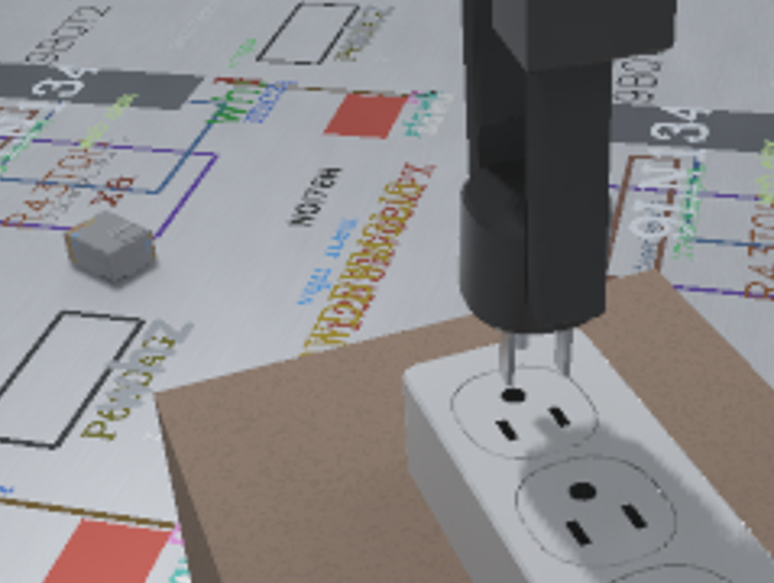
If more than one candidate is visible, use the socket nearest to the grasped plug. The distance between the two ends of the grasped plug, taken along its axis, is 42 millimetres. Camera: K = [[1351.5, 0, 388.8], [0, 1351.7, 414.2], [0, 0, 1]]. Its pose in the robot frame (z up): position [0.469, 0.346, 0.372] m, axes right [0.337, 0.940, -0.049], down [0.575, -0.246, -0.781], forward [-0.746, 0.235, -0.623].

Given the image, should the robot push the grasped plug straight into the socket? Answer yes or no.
No. Roll the grasped plug 7 deg anticlockwise, as seen from its tail end. Then guide it straight in.

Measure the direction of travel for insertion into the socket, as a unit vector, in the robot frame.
[0.00, 0.00, -1.00]

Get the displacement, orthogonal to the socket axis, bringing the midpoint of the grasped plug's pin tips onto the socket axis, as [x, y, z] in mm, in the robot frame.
[0.0, -0.4, 0.0]

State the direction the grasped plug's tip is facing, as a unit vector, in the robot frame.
[-0.02, -0.03, -1.00]

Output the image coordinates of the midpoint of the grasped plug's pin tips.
[526, 360]

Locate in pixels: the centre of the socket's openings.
[524, 410]

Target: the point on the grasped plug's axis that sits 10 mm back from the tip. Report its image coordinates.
[528, 324]

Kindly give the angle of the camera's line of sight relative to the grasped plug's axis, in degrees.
53 deg

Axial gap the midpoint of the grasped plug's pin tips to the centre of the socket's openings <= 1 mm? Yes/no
No

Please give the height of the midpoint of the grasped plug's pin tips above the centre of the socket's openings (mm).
13.9 mm

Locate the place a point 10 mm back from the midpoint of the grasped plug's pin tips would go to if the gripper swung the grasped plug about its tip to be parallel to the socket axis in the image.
[527, 323]

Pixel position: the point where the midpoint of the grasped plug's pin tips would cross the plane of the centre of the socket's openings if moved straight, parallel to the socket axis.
[525, 409]
